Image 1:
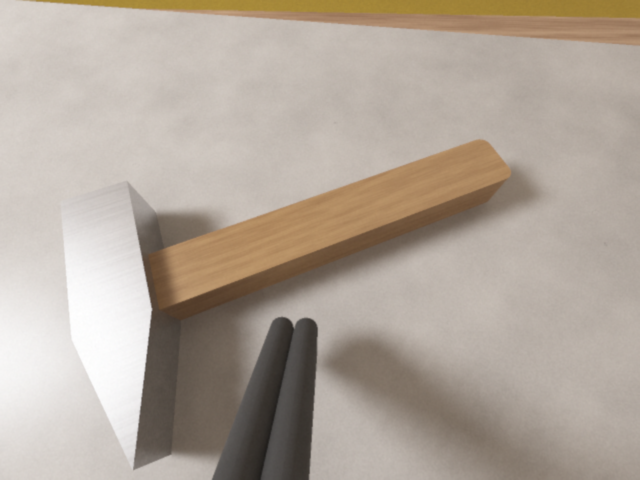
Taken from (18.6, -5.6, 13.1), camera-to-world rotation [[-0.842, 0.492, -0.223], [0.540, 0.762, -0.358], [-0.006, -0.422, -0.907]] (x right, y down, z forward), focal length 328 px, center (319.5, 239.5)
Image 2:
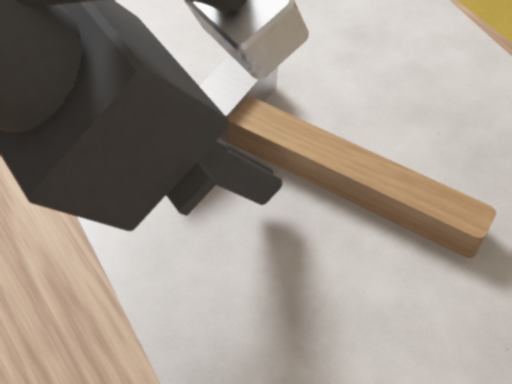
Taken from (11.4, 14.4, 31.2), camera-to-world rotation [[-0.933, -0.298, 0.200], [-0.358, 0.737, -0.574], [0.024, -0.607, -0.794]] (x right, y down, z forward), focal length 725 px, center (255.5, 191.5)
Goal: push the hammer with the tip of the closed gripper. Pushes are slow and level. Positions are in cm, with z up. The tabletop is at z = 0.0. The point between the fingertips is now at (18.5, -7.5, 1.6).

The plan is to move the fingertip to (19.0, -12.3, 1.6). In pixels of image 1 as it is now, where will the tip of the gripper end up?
(219, 240)

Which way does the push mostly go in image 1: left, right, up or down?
up

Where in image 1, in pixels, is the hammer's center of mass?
(148, 283)

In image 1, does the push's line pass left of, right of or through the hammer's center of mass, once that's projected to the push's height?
Right of it

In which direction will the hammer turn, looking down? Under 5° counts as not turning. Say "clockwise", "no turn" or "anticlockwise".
anticlockwise
